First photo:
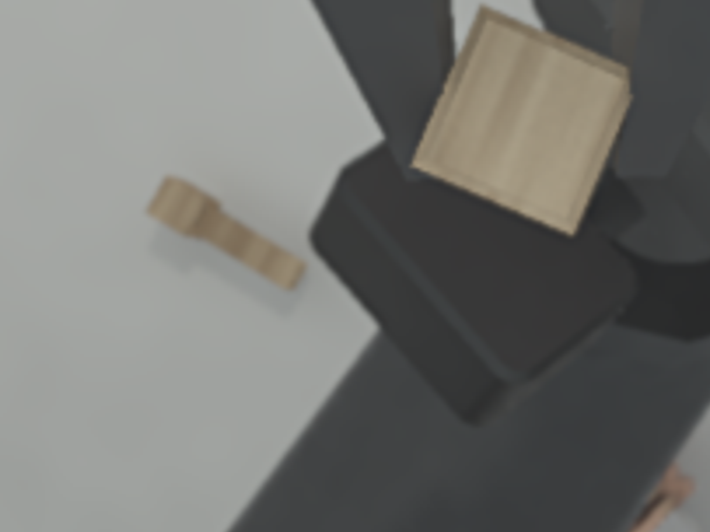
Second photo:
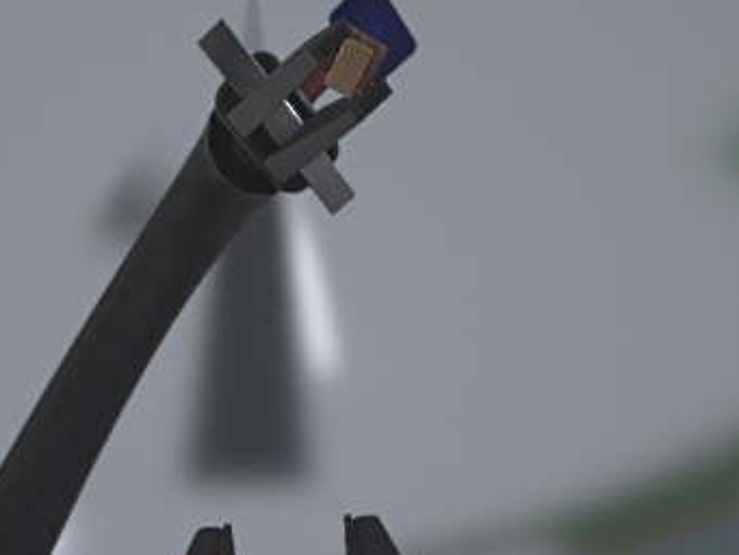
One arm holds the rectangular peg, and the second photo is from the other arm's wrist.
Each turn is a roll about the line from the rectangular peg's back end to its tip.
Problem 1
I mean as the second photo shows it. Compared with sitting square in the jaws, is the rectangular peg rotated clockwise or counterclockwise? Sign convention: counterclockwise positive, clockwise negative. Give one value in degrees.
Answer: 24
